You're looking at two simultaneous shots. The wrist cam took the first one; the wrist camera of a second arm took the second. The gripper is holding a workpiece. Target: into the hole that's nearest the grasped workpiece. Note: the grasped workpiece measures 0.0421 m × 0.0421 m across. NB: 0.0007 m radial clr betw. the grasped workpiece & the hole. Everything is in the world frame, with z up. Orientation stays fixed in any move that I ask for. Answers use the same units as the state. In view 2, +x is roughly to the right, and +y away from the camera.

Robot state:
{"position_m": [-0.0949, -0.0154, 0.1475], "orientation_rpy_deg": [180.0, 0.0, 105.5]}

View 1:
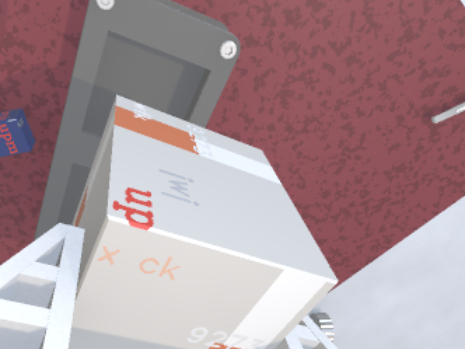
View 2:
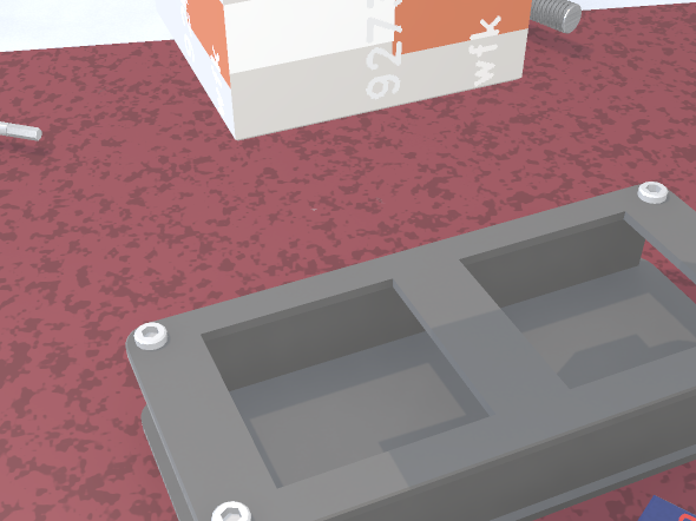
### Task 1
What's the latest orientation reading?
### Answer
[180.0, 0.0, 105.5]

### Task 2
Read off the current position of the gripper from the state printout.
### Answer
[-0.0949, -0.0154, 0.1475]
